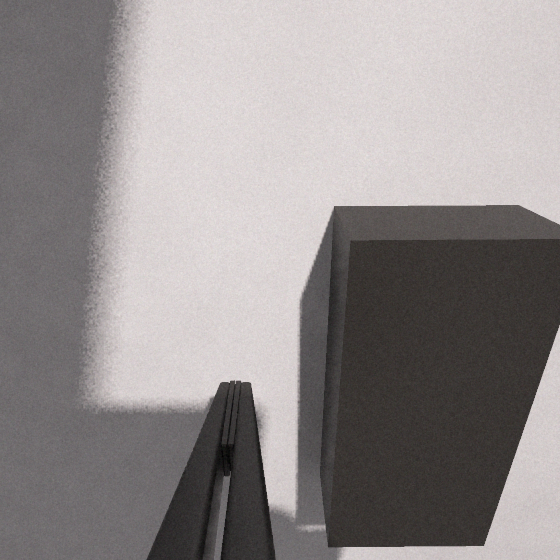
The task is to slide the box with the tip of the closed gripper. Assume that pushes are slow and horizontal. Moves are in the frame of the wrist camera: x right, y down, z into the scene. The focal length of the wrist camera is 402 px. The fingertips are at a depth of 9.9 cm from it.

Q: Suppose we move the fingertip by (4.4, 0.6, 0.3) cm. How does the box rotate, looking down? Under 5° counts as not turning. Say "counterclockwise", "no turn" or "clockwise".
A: no turn
